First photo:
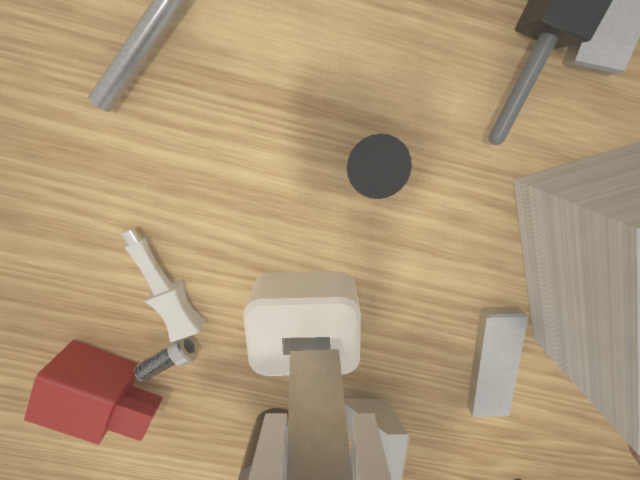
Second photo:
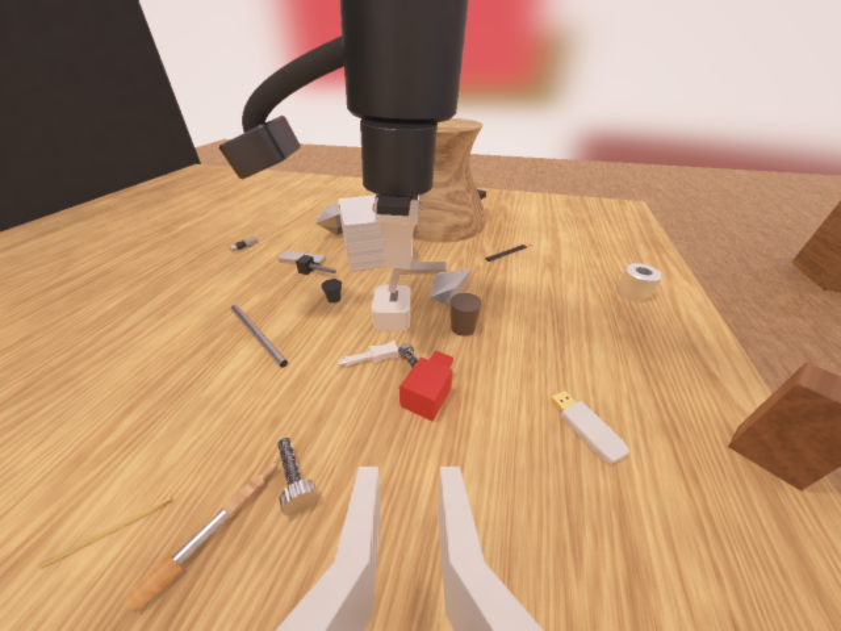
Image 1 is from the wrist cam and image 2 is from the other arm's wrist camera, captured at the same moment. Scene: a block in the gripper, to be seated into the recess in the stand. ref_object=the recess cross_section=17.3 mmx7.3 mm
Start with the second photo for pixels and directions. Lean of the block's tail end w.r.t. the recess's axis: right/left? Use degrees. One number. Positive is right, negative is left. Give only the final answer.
16.0
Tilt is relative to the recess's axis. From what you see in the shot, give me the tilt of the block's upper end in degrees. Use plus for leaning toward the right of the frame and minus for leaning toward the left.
16.0°
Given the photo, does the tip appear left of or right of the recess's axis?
left
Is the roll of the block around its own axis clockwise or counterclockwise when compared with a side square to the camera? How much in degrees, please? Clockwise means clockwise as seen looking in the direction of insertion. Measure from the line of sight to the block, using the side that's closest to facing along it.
Can't tell exactly from this view: somewhere between 19.0° clockwise and 10.0° counterclockwise. I'd look again from closer, or from another side.
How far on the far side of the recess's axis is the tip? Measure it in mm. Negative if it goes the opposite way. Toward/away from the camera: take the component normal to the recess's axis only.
3.2
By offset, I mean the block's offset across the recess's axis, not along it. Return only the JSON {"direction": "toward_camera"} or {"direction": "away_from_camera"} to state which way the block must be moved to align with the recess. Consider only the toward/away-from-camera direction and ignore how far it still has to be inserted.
{"direction": "toward_camera"}
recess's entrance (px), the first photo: (306, 346)
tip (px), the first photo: (314, 353)
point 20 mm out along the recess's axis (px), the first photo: (303, 386)
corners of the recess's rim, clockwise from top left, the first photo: (281, 337), (330, 336), (330, 353), (283, 354)
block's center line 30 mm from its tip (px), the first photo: (318, 445)
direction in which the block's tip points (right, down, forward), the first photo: [-0.05, -0.59, 0.80]
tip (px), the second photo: (392, 288)
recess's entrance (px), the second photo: (393, 296)
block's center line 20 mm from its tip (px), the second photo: (397, 269)
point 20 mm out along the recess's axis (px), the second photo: (392, 277)
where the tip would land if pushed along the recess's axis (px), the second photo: (392, 294)
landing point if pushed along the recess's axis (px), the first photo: (314, 342)
